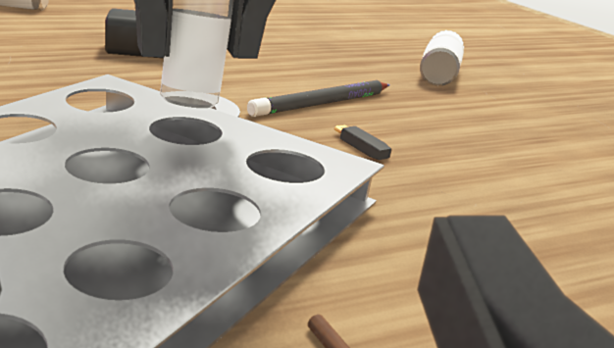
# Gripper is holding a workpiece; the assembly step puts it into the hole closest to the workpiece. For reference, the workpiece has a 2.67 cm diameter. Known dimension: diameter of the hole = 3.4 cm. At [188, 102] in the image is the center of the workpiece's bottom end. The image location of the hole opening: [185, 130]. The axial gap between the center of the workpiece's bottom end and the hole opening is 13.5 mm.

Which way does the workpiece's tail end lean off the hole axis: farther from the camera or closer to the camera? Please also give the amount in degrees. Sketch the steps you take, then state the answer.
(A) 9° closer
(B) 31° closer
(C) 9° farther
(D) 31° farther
If it were straight, the workpiece would be seen about 70° from end-on
It's seen about 79° from end-on
Its tail end leans 79 - 70 = 9° farther from the camera, so its lower end points closer to the camera
Answer: C
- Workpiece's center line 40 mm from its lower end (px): [201, 10]
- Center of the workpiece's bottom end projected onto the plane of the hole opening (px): [186, 129]
